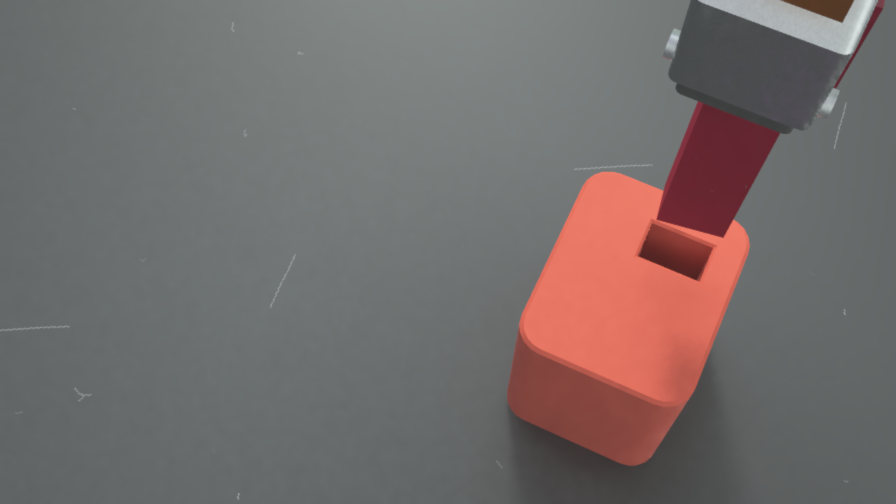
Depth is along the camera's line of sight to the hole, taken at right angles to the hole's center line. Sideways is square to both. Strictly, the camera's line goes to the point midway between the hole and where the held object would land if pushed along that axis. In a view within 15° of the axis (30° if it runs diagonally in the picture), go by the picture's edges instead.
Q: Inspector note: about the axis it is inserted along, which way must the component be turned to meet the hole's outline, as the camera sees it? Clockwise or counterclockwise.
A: clockwise

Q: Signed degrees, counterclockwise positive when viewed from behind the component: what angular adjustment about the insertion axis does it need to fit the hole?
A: -8
